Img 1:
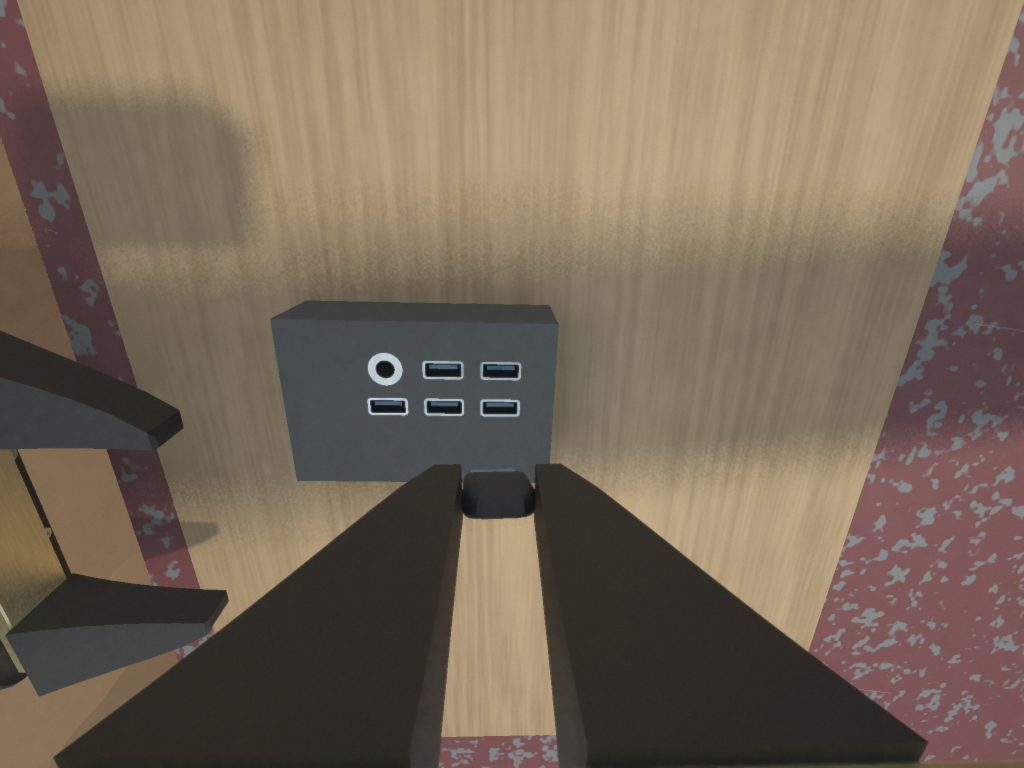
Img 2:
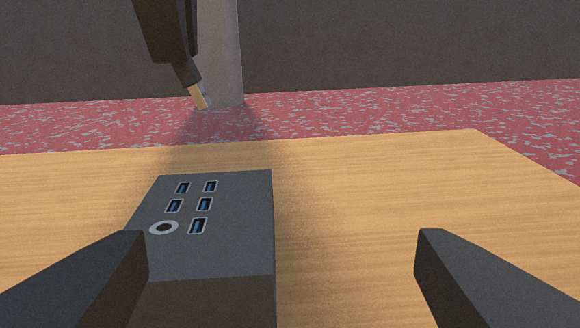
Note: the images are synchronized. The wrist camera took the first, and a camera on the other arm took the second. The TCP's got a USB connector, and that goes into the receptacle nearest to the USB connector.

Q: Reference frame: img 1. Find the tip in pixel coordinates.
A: (493, 477)
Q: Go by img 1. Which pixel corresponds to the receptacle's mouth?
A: (500, 408)
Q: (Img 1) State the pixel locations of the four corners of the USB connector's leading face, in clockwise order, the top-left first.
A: (471, 469), (515, 468), (515, 484), (471, 485)
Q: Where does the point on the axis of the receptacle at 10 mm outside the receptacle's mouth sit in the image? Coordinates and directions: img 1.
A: (500, 420)
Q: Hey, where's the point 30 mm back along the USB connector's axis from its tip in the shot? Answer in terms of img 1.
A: (499, 503)
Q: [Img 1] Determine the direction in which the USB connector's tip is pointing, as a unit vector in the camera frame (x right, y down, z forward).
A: [-0.07, 0.00, 1.00]
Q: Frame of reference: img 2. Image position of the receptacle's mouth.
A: (210, 186)
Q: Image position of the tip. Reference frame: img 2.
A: (205, 107)
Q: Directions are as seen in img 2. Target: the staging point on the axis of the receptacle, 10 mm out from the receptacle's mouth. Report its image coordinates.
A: (208, 168)
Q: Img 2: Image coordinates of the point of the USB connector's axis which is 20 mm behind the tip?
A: (185, 67)
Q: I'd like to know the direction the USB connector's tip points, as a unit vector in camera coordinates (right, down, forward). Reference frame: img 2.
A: [0.41, 0.86, 0.30]
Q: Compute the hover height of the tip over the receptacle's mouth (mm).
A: 41.4 mm
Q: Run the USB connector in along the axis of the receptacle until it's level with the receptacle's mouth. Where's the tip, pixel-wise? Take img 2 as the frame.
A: (215, 187)
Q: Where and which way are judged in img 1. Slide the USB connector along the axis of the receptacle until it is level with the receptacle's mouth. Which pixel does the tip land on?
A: (494, 414)
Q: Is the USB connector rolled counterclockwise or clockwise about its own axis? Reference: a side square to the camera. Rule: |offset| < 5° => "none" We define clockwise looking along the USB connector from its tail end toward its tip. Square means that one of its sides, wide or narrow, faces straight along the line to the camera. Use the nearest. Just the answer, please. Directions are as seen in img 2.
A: Clockwise
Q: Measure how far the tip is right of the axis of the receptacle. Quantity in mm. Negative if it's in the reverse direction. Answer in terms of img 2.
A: +2.1
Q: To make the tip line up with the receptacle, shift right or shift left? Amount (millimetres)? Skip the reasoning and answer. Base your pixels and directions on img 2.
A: Left, 2.1 mm
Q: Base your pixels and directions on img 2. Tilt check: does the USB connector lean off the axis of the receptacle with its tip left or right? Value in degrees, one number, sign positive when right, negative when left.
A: +20.9
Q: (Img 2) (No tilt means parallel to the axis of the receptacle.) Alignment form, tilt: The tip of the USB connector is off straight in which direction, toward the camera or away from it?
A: The tip is off straight by 6.7° toward the camera.
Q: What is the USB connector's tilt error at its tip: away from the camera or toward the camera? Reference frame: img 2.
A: The tip is off by 6.7° toward the camera.
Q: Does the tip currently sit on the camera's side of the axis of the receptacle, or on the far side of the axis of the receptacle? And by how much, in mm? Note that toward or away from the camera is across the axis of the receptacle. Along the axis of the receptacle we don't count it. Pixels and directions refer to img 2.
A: Camera's side, 2.4 mm
